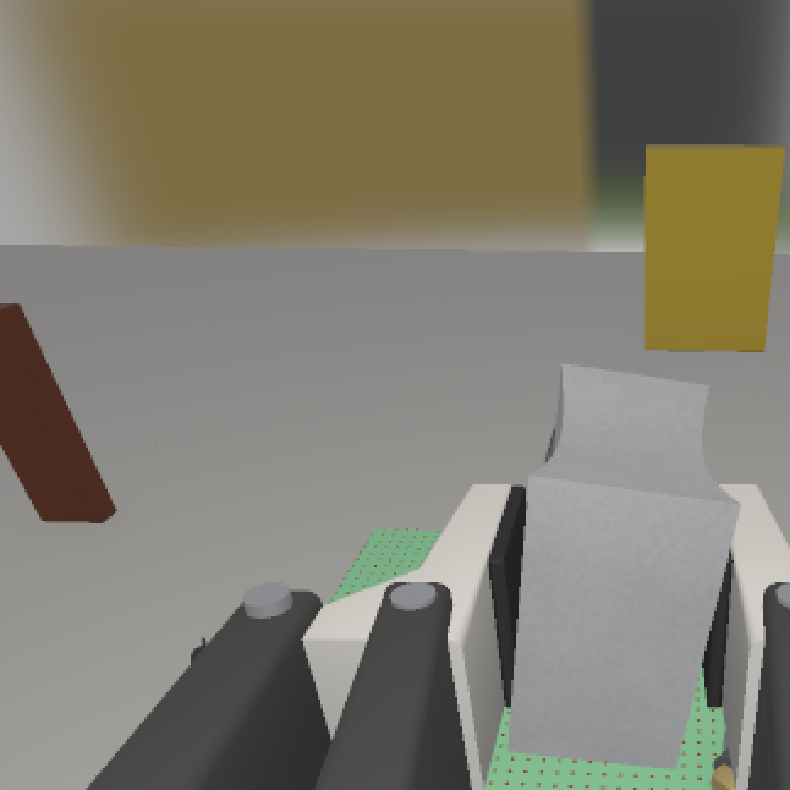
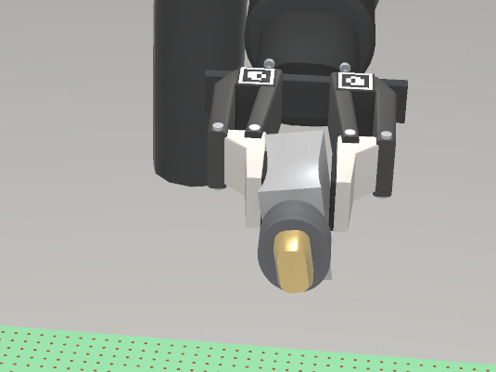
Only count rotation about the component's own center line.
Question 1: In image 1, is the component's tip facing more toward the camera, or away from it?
Away

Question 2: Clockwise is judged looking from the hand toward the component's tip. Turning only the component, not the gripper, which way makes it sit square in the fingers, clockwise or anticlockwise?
Anticlockwise
